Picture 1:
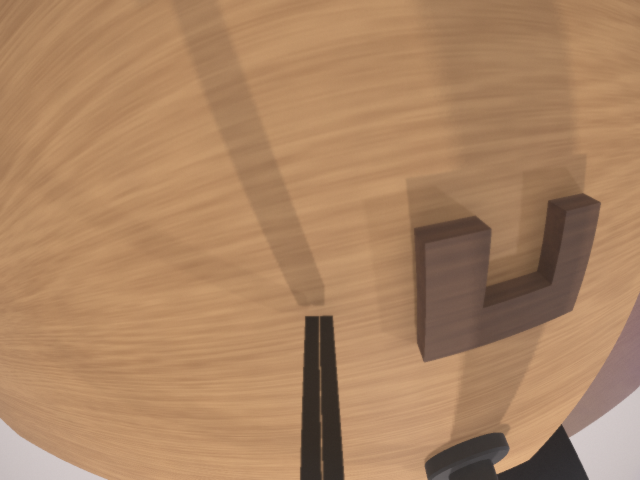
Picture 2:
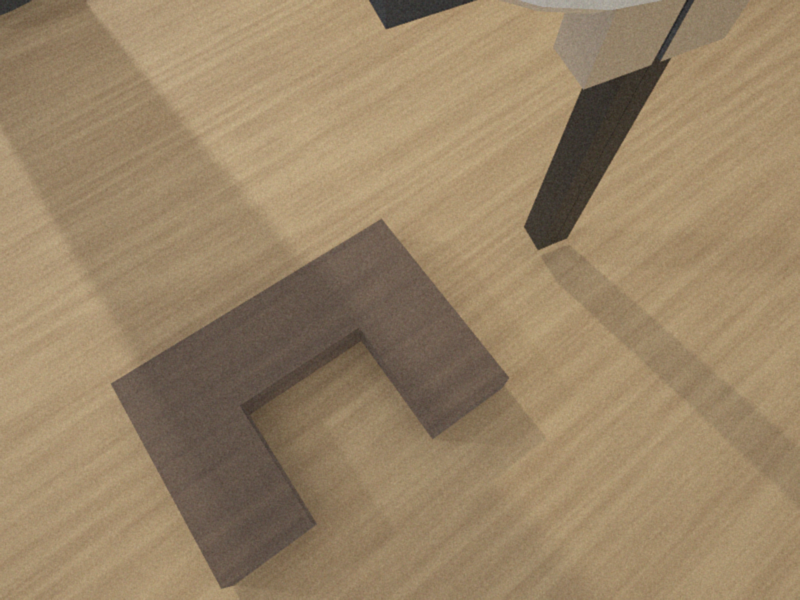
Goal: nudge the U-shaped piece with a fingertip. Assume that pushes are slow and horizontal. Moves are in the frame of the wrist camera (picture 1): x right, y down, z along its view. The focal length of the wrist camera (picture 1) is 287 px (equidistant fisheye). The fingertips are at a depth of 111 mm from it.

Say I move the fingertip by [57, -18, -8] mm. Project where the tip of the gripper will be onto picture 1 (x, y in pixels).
[463, 277]

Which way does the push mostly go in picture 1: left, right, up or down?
right

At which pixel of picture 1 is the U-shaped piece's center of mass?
[513, 286]

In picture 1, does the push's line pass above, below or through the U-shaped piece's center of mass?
Above it

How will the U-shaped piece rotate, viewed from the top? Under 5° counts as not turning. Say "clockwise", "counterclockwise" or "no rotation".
clockwise
